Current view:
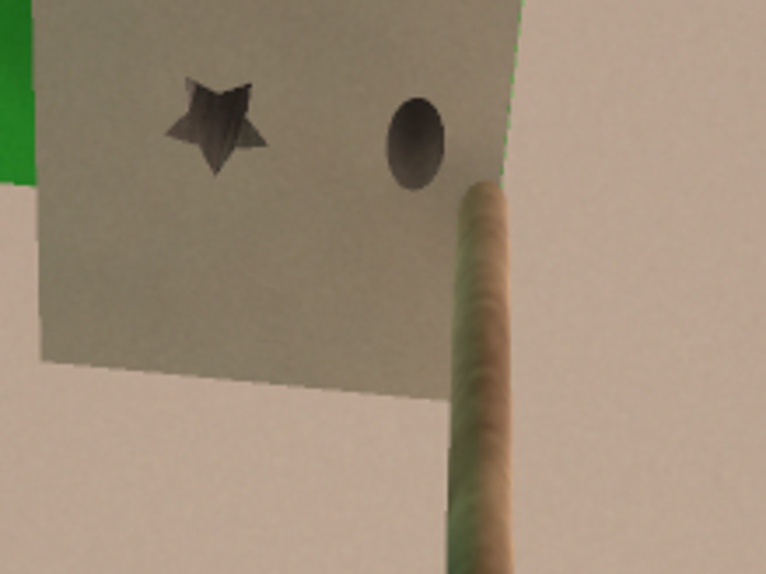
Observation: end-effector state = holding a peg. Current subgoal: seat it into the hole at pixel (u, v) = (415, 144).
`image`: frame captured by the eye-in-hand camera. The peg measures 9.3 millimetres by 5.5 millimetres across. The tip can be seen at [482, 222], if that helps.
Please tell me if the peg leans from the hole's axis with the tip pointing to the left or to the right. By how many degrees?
Left, 1°
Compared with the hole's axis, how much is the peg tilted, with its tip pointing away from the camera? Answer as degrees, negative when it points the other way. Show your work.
If it were straight, the peg would be seen about 22° from end-on
It's seen about 29° from end-on
Its rear end leans 29 - 22 = 7° further from the camera, so its tip points nearer to the camera
So: -7
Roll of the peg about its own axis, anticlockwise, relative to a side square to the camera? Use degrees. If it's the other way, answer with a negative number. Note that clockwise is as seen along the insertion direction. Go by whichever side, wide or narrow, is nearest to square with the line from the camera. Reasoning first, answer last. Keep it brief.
Across its tip, its midline runs from [455, 218] to [508, 225]
Square to the camera, that would run from [455, 221] to [508, 222]
So it's rolled about 7° clockwise
So: -7
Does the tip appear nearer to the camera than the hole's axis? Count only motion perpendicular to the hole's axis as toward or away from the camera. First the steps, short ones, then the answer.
Tip at [482, 222], hole at [415, 144]
Gap along the axis ≈ 4.2 mm
Pushed straight in, it lands at [482, 205]
Its miss has a component of 56.9 px further from the camera
Scale that way ≈ 9.44 px/mm
Offset = 56.9 / 9.44 = 6.0 mm
So: No
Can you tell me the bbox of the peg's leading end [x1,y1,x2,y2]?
[454, 180, 509, 262]
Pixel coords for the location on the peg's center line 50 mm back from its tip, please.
[479, 522]
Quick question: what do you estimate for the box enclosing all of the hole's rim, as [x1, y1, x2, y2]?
[386, 97, 444, 190]
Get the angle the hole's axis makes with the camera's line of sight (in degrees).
21°
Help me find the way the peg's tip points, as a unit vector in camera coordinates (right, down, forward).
[0.00, -0.68, 0.74]
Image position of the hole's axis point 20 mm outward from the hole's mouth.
[408, 222]
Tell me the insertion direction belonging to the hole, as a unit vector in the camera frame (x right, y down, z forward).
[0.00, -0.59, 0.81]
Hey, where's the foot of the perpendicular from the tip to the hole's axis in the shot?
[414, 160]
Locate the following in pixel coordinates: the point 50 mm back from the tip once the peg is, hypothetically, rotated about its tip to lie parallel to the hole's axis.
[477, 462]
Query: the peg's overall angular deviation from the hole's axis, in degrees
7°
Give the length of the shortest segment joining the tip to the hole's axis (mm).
9.3 mm
